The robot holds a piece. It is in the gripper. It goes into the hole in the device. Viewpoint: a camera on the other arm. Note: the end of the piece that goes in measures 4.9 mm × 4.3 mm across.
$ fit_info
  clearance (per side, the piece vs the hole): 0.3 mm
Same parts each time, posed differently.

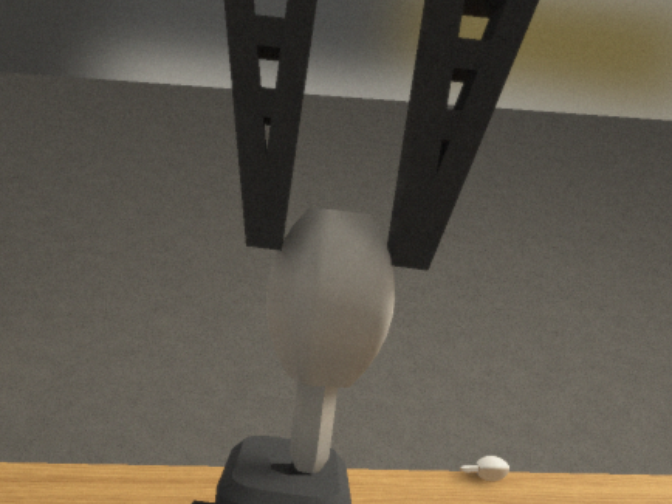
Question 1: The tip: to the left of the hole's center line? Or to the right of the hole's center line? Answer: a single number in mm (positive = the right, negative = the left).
+2.0
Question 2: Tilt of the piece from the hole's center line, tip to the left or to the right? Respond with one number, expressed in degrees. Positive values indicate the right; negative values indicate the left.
0.0
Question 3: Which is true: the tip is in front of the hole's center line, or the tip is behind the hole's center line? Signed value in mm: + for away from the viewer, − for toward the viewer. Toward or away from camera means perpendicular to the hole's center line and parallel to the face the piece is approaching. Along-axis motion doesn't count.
0.0
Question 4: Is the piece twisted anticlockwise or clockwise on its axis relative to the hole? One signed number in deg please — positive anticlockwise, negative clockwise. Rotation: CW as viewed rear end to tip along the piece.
+20.7
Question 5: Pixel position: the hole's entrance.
x=290, y=468

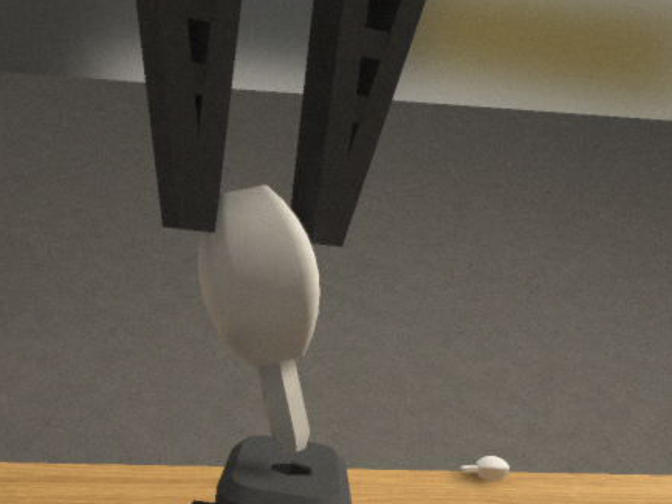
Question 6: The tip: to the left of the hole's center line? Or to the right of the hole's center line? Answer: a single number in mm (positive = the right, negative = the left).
+0.1
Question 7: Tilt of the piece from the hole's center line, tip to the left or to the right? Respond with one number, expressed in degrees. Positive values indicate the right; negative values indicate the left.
+18.9
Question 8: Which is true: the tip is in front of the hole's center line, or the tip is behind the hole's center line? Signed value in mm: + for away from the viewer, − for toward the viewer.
-1.4
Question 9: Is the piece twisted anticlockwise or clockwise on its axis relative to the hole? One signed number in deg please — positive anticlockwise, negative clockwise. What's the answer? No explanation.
+15.7
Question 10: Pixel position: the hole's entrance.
x=290, y=468

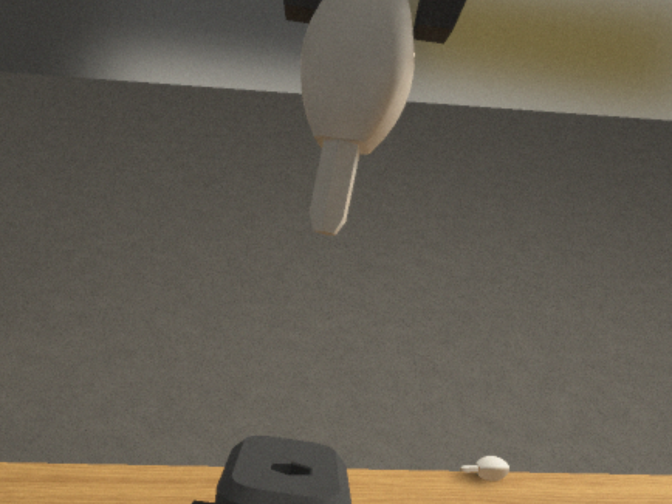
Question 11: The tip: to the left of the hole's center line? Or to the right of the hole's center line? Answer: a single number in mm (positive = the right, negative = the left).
+0.6
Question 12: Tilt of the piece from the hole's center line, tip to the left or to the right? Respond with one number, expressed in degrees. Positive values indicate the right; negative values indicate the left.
-4.6
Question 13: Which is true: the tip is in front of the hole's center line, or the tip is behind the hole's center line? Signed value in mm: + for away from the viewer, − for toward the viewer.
+3.4
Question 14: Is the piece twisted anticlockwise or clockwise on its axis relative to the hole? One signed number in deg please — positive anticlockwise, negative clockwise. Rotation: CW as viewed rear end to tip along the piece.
-10.8
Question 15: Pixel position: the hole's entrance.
x=290, y=468

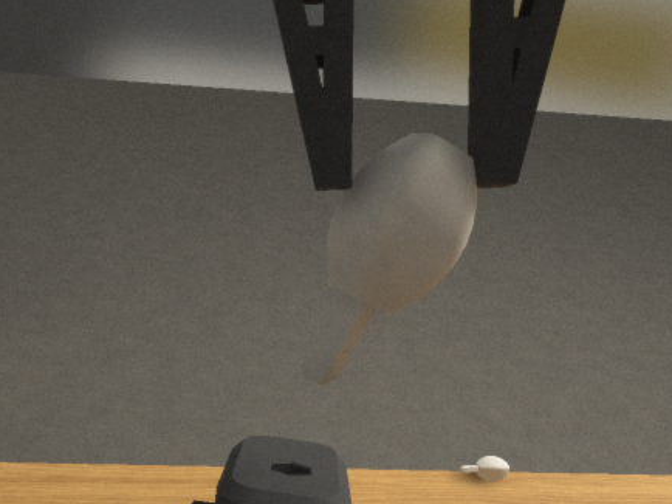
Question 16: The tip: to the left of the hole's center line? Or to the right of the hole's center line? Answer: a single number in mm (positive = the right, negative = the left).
+1.4
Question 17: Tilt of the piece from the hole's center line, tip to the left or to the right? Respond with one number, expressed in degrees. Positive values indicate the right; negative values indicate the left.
-21.7
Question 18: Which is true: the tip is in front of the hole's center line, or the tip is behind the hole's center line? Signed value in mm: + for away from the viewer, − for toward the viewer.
0.0
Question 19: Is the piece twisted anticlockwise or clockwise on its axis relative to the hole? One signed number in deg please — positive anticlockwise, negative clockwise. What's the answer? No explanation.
+21.8
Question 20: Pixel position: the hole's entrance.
x=290, y=468

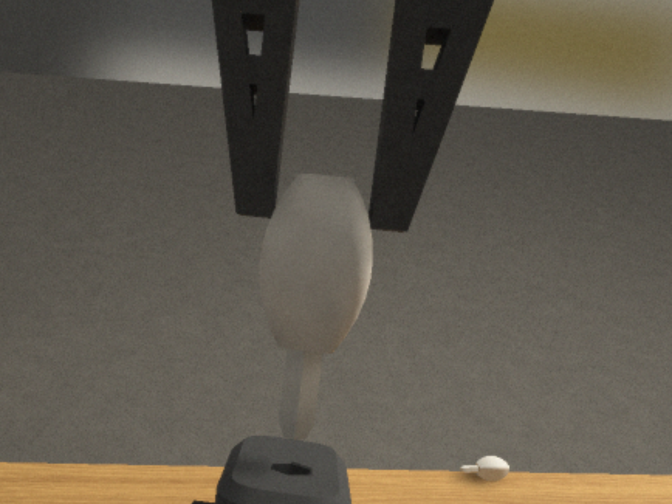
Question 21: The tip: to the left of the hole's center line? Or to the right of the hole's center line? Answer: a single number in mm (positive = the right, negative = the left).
0.0
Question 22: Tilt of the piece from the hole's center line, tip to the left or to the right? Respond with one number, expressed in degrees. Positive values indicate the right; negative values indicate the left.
0.0
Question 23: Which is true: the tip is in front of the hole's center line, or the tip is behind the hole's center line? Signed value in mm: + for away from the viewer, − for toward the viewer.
0.0
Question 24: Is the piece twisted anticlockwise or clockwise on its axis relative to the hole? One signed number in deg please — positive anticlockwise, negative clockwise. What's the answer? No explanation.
0.0
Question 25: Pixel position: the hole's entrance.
x=290, y=468

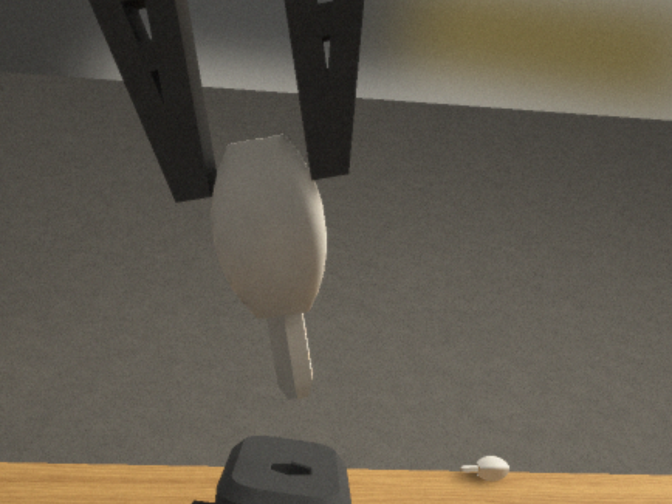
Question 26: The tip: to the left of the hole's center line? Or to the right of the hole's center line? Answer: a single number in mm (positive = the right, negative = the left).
-0.2
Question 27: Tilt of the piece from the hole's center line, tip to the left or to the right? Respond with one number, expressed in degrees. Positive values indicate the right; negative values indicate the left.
+15.2
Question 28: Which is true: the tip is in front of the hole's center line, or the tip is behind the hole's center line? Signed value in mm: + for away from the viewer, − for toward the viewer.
+1.6
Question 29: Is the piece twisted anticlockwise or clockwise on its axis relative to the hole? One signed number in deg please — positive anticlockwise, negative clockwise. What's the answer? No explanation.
0.0
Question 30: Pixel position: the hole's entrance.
x=290, y=468

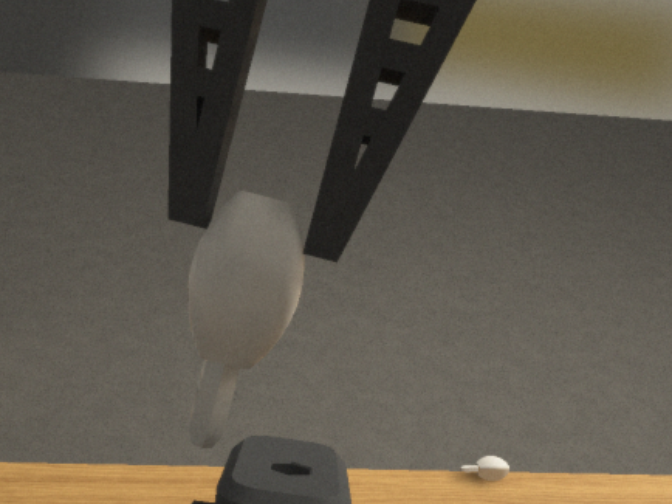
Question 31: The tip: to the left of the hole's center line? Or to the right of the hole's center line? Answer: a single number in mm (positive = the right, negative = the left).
-11.4
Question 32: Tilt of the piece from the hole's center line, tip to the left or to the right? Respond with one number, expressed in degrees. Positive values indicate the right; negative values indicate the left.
-8.0
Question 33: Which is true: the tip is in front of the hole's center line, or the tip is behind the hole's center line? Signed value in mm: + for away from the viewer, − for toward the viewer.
+1.2
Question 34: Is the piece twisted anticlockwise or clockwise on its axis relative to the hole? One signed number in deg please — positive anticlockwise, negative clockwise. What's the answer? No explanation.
+12.4
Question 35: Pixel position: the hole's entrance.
x=290, y=468

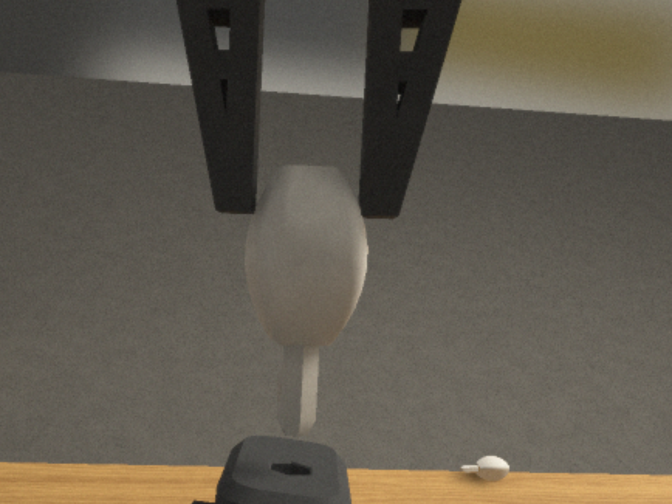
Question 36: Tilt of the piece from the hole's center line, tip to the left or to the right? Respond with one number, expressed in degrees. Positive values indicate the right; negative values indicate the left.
+4.1
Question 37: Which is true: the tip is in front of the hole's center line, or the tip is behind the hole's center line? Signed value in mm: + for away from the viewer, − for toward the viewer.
-1.7
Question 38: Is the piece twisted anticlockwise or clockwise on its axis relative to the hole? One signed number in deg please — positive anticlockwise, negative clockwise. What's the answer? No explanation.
+13.7
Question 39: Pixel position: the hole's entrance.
x=290, y=468
